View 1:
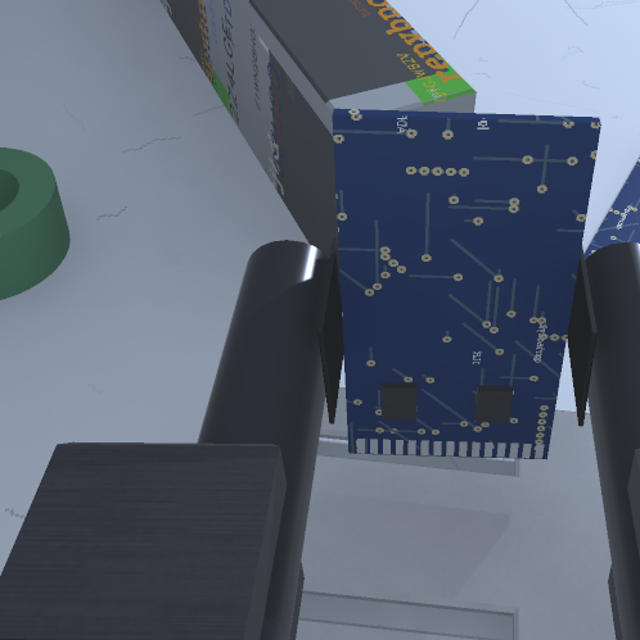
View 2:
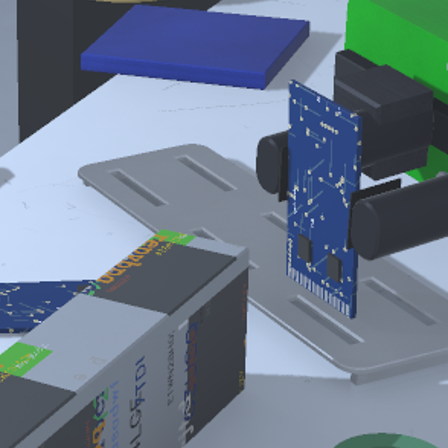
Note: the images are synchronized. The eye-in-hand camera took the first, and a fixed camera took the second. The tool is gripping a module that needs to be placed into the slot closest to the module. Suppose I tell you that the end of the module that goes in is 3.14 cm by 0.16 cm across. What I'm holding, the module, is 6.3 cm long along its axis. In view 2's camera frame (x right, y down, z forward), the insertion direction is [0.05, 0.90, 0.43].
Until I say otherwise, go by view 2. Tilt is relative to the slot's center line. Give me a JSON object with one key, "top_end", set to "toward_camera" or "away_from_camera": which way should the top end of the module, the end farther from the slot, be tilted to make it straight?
{"top_end": "away_from_camera"}

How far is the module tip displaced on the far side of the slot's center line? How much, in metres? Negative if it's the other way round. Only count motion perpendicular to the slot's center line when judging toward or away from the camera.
0.0059

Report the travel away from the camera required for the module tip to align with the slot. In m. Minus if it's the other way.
-0.0059

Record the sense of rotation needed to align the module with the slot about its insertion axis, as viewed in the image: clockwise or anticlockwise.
clockwise

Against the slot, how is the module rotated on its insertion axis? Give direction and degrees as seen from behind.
Anticlockwise 3°

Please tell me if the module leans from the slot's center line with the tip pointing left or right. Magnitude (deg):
Right, 1°

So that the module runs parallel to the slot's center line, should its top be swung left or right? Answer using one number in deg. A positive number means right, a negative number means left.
1
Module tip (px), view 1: [448, 453]
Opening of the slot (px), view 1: [413, 451]
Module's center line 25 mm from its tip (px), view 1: [454, 343]
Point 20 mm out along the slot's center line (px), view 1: [420, 375]
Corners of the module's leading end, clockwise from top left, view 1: [349, 446], [546, 451], [547, 460], [348, 454]
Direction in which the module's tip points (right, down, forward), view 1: [-0.03, 0.81, 0.59]
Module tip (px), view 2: [320, 296]
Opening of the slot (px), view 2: [323, 318]
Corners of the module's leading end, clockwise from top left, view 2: [286, 275], [290, 274], [356, 318], [351, 319]
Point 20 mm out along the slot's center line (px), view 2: [326, 256]
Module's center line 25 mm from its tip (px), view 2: [322, 220]
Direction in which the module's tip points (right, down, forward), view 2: [0.09, 0.87, 0.49]
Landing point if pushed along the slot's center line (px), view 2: [319, 309]
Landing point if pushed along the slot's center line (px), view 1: [445, 468]

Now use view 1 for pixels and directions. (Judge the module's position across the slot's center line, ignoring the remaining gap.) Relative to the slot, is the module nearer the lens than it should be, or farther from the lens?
Nearer

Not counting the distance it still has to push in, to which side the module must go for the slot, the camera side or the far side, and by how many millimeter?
To the far side, 2.3 mm.
